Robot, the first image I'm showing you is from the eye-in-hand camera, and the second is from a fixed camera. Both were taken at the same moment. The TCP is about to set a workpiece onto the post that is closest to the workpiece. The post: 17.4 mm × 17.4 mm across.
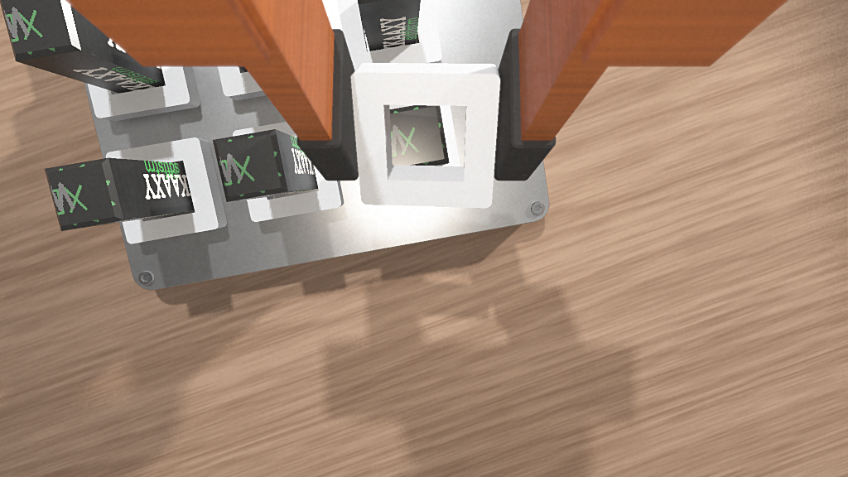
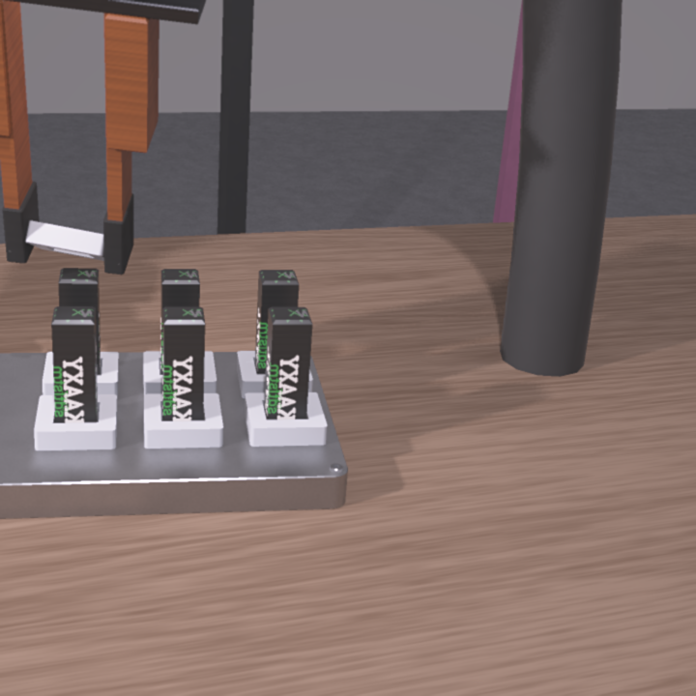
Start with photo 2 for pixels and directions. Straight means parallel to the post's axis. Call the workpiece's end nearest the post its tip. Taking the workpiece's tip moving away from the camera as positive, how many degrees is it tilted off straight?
-23.6°
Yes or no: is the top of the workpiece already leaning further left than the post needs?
no
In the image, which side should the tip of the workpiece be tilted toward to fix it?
Right
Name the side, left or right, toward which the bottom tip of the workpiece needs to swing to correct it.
right
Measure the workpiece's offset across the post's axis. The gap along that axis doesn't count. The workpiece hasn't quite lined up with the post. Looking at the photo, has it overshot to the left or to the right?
It has overshot to the left.
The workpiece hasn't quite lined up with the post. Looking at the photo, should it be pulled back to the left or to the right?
It should be pulled back to the right.
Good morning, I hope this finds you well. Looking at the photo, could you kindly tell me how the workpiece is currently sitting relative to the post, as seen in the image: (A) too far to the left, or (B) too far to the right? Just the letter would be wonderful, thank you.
A
